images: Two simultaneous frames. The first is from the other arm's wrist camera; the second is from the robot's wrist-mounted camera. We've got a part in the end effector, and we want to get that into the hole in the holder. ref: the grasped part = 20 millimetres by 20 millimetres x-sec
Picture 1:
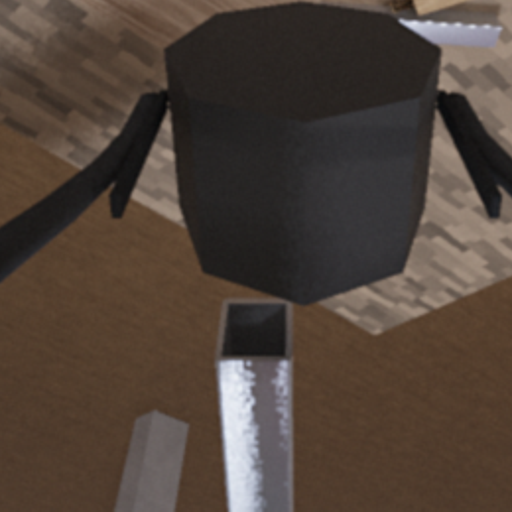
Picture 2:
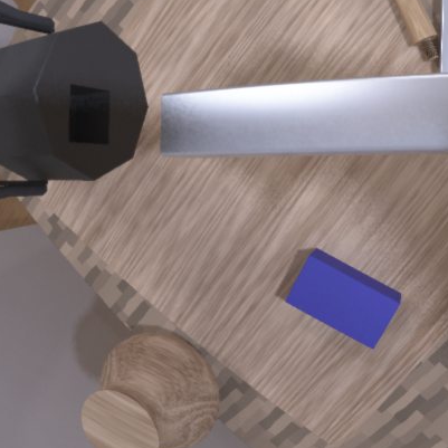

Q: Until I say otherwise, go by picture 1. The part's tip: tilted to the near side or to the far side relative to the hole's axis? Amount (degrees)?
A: Near side, 1°
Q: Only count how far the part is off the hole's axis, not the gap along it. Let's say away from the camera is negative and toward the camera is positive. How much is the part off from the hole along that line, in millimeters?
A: -3 mm
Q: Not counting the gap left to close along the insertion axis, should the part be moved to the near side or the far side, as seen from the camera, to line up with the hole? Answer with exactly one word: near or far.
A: near
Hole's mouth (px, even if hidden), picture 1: (275, 218)
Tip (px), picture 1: (255, 328)
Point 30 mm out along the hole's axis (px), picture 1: (277, 309)
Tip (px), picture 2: (179, 126)
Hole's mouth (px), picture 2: (89, 115)
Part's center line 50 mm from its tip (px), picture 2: (321, 119)
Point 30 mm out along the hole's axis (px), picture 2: (150, 109)
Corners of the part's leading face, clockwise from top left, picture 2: (161, 92), (197, 100), (196, 158), (160, 156)
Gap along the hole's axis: 40 mm
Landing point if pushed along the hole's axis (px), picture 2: (95, 132)
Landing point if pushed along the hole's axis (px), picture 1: (251, 209)
